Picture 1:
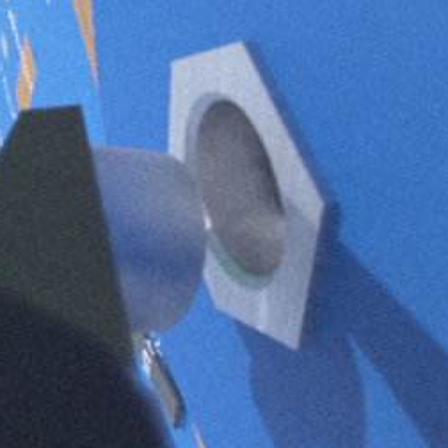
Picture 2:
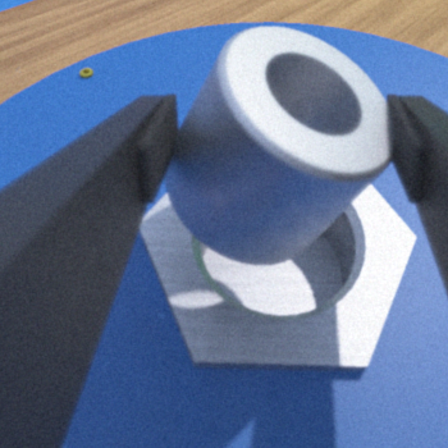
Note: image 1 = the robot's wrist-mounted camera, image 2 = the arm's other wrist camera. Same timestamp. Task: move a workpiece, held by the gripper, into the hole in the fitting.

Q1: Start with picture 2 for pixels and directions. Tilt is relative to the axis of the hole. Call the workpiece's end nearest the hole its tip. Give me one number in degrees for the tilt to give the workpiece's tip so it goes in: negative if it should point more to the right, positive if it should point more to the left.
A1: -21°
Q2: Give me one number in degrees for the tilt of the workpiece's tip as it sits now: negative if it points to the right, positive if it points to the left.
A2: +21°
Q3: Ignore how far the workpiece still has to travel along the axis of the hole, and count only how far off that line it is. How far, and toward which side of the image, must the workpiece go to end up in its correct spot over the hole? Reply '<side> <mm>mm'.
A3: right 8.7mm
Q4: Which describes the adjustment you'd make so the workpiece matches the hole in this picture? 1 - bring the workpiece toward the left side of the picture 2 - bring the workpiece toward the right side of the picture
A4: 2
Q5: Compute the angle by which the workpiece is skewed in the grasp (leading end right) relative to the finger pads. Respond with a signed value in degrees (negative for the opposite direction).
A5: -27
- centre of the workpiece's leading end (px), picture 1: (152, 240)
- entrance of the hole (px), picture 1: (227, 190)
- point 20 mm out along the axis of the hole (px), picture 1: (134, 212)
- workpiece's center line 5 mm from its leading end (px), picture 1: (131, 239)
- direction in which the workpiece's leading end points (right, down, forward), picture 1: [0.88, 0.12, 0.46]
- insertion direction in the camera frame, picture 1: [0.94, -0.18, 0.28]
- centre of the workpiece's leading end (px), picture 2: (246, 182)
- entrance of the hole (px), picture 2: (280, 230)
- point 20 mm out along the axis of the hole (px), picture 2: (290, 174)
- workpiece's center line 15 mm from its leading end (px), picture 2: (278, 139)
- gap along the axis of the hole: 15.6 mm
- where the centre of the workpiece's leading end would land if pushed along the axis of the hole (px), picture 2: (242, 226)
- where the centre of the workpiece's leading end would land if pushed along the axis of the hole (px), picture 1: (222, 222)
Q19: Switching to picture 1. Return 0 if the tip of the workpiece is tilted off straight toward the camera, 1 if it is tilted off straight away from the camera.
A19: 1
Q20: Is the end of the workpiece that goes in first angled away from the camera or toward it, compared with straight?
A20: away
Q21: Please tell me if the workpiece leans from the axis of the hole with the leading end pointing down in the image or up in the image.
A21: down
